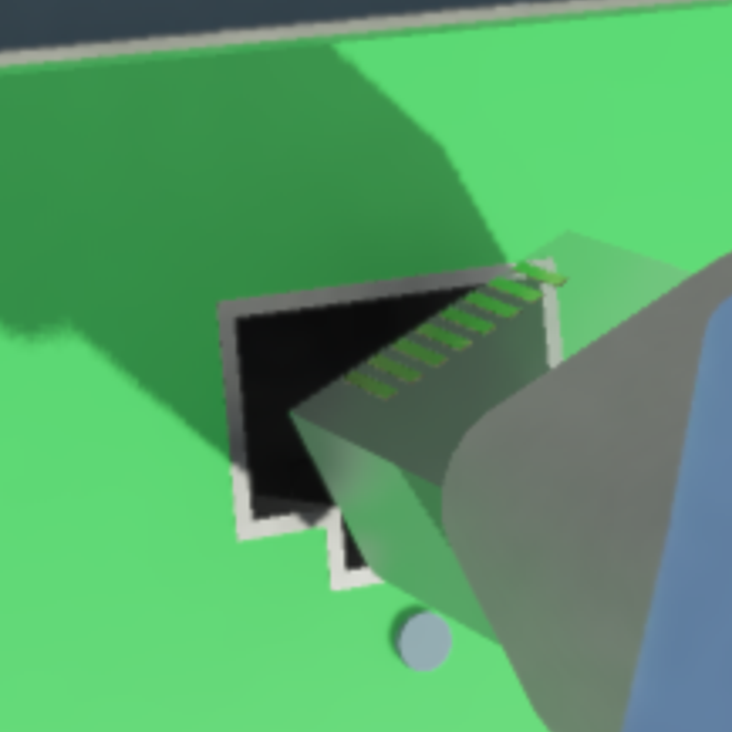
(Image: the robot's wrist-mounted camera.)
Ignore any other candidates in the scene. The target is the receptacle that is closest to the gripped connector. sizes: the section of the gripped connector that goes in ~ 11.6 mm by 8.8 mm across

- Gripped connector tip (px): x=468, y=398
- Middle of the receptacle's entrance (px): x=399, y=395
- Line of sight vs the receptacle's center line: 27°
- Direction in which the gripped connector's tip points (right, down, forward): [-0.48, -0.08, 0.87]
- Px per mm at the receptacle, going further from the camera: 25.9
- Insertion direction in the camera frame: [-0.52, 0.07, 0.85]
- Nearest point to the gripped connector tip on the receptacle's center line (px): x=436, y=399
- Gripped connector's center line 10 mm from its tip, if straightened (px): x=616, y=412
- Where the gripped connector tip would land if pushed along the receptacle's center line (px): x=430, y=395

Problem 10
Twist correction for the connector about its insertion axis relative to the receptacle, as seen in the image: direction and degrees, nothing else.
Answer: clockwise 26°

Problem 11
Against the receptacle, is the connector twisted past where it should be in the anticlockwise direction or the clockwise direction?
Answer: anticlockwise

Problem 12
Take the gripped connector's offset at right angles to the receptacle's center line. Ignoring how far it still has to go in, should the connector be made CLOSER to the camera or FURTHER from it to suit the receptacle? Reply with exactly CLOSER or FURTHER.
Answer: CLOSER

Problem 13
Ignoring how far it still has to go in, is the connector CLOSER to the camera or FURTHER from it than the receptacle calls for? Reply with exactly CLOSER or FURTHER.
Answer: FURTHER

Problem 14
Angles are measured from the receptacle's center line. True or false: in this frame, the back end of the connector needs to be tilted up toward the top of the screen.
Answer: True

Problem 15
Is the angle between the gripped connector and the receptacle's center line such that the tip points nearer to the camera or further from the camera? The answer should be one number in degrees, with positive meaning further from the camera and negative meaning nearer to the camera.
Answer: 2

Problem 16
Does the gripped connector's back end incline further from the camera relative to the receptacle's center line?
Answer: No
